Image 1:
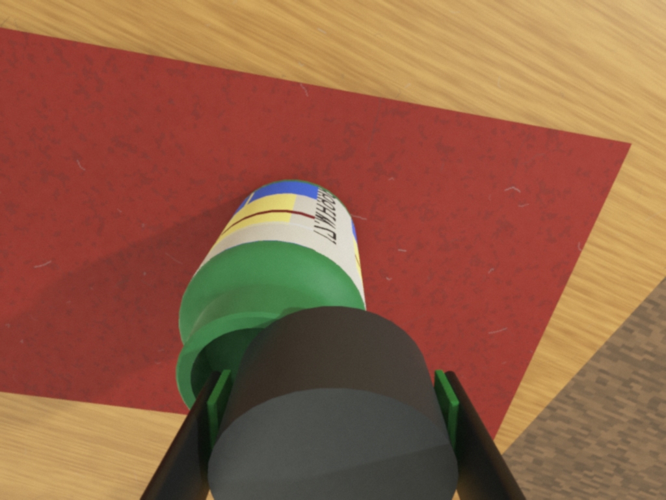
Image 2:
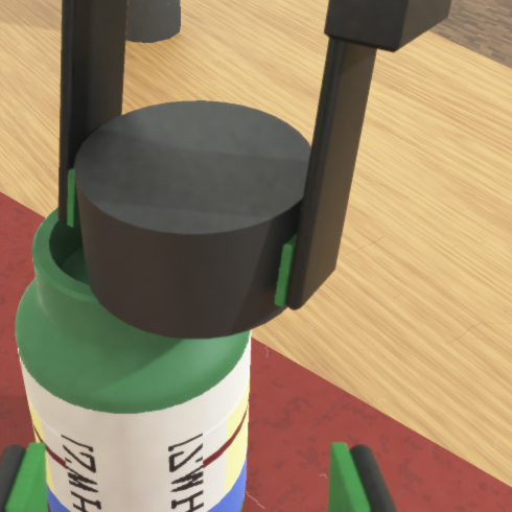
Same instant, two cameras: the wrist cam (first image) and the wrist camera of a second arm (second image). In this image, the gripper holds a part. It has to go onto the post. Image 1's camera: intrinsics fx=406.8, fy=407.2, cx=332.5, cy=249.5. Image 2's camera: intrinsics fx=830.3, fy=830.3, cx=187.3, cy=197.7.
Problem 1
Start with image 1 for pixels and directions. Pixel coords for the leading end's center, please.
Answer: x=333, y=386

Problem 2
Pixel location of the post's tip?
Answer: x=261, y=386

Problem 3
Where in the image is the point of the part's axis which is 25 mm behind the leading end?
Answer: x=332, y=467

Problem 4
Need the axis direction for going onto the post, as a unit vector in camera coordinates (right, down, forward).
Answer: [0.00, -0.41, 0.91]

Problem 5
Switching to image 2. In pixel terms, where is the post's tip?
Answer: x=127, y=236

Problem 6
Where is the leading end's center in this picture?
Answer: x=196, y=260

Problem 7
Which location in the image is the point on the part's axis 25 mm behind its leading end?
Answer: x=195, y=174

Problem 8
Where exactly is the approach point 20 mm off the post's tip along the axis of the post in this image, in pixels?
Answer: x=122, y=170

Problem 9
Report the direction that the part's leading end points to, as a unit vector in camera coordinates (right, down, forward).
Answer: [0.02, 0.81, 0.59]

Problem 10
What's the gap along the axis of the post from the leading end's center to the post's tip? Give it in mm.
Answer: 0.4 mm

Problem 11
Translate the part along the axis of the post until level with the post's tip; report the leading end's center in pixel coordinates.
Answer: x=196, y=261

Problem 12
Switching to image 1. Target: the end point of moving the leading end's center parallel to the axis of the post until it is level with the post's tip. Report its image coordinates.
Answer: x=333, y=385

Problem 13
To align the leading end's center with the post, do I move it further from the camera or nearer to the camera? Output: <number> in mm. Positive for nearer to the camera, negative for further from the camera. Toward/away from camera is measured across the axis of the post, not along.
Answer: -2.5
